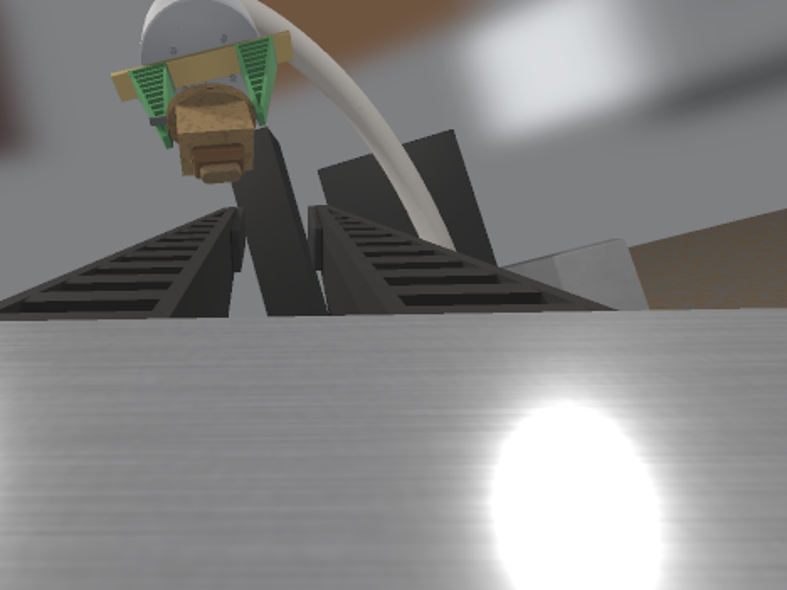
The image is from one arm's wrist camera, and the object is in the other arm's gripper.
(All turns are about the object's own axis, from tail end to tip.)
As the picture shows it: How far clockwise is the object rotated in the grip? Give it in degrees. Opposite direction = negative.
12
